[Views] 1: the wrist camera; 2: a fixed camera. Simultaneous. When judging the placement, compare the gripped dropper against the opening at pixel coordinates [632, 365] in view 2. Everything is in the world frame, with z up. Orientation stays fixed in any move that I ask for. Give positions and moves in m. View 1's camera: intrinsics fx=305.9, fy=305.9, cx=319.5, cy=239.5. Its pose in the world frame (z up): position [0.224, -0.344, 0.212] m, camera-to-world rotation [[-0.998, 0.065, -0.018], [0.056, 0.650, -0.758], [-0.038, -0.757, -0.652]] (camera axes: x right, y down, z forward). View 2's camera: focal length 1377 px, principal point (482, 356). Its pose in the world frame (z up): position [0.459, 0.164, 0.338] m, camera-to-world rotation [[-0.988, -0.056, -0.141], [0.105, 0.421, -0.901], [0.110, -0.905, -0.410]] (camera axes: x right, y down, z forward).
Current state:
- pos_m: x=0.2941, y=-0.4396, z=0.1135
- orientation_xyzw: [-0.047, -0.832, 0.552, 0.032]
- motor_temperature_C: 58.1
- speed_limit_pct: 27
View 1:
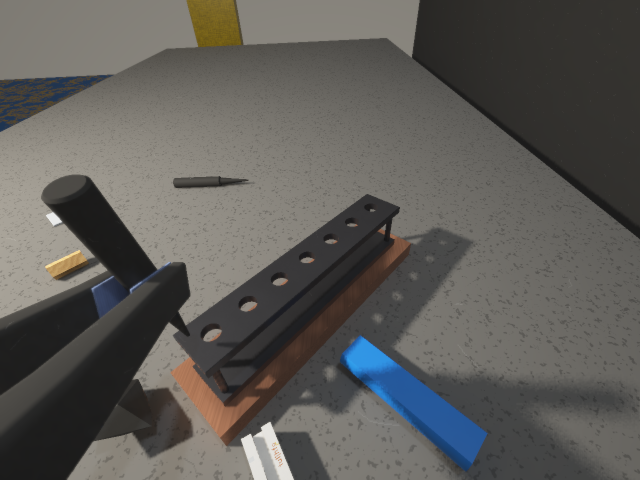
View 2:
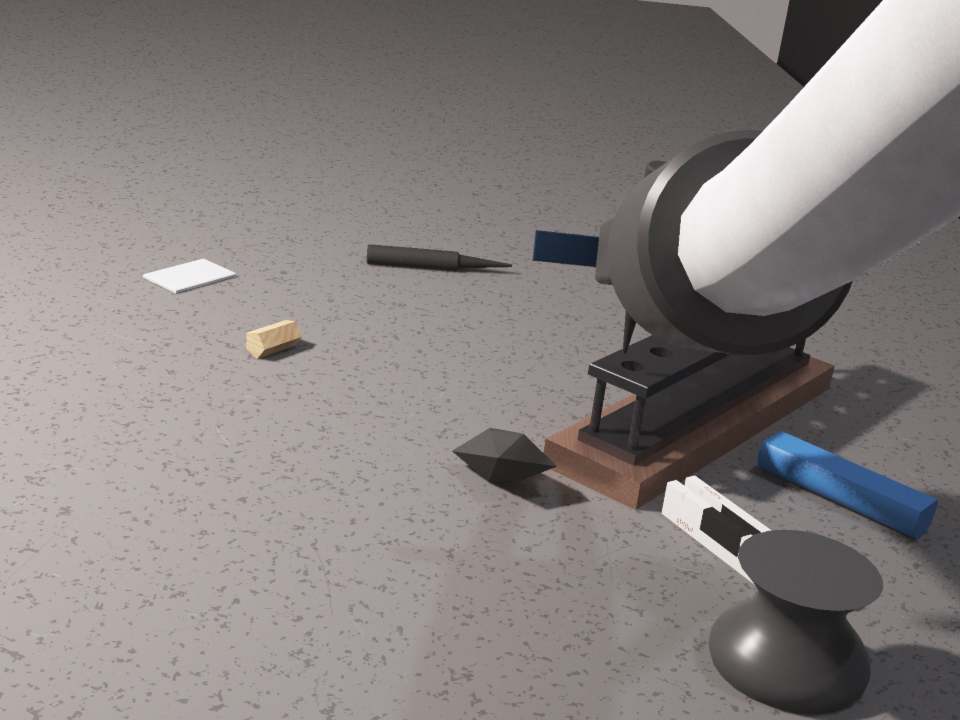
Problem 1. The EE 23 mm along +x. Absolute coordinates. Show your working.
Now at x=0.2941, y=-0.4396, z=0.1135
Move by x=0.0230, y=0.0000, z=0.0000
x: 0.2941 + 0.0230 = 0.3171
y: -0.4396 + 0.0000 = -0.4396
z: 0.1135 + 0.0000 = 0.1135
=> x=0.3171, y=-0.4396, z=0.1135
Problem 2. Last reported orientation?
[-0.047, -0.832, 0.552, 0.032]
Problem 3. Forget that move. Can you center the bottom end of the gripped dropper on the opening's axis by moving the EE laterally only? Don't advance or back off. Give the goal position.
x=0.2865, y=-0.4475, z=0.1135
